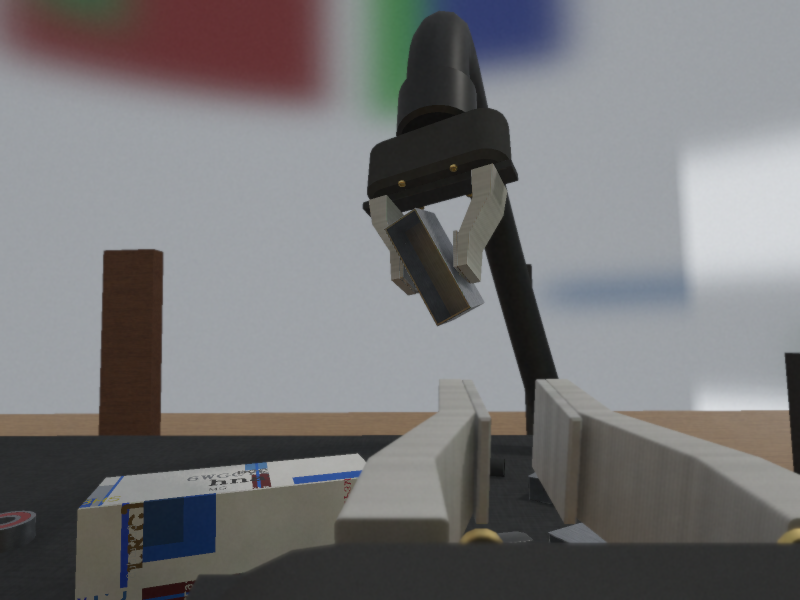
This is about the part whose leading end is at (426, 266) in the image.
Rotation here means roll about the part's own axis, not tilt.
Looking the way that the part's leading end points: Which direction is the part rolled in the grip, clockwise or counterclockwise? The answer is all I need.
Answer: clockwise
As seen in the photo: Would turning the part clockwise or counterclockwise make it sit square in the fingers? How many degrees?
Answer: 19 degrees clockwise
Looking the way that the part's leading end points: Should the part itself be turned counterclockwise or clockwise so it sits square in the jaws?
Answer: counterclockwise
